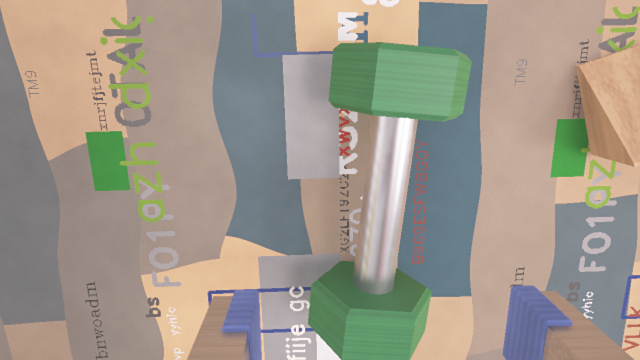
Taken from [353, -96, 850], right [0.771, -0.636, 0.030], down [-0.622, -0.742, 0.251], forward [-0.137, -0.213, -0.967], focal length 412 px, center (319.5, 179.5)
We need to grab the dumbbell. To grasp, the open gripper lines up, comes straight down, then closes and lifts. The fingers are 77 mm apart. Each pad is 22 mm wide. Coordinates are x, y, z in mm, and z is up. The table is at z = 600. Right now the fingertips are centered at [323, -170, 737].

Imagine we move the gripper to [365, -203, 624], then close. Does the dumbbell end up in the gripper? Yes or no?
No

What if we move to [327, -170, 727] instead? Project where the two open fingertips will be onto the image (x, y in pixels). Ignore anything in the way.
[274, 299] and [502, 296]
